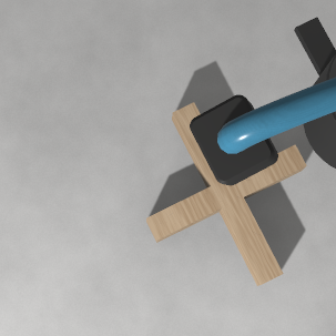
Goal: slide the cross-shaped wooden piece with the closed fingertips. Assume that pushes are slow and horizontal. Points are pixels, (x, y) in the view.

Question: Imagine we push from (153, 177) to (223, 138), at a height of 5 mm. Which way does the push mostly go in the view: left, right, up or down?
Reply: right

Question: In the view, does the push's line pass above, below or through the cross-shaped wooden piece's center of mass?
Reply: Above it

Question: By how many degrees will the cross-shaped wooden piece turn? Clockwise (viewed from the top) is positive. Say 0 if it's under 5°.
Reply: 26
